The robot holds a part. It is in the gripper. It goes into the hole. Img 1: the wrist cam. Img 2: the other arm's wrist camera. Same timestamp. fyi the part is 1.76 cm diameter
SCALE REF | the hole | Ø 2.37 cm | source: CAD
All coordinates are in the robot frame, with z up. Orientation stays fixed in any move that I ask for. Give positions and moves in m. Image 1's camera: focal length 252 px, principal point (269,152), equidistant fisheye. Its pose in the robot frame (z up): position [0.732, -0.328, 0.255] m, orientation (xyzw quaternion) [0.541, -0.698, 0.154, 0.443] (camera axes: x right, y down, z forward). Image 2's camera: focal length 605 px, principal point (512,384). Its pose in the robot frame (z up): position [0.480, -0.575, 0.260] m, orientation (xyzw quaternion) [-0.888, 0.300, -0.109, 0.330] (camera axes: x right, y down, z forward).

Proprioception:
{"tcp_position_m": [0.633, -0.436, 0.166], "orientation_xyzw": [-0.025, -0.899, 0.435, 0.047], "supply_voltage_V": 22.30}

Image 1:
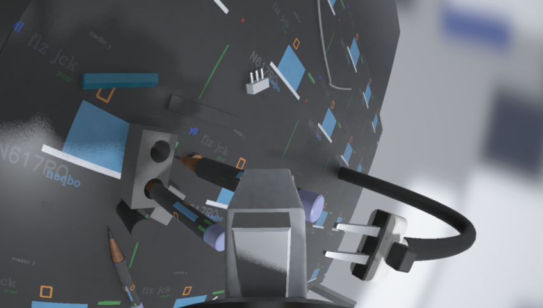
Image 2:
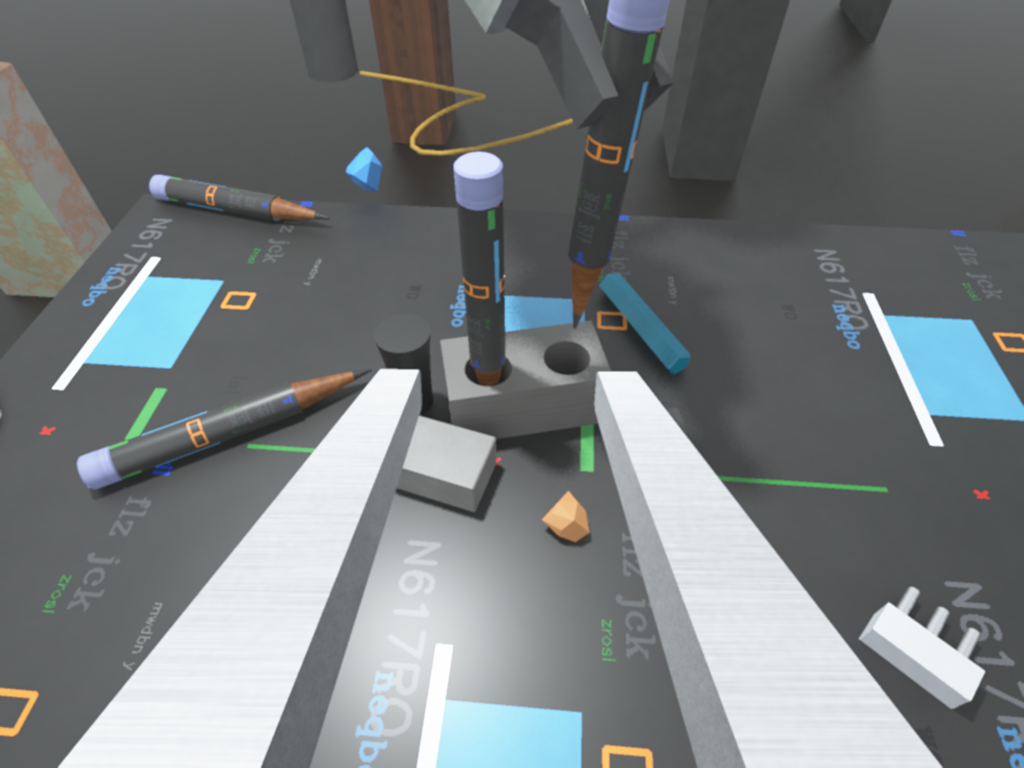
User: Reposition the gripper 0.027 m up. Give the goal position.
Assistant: [0.633, -0.436, 0.193]
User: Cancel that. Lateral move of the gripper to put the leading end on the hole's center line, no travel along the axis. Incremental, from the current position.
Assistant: [0.000, 0.003, 0.000]
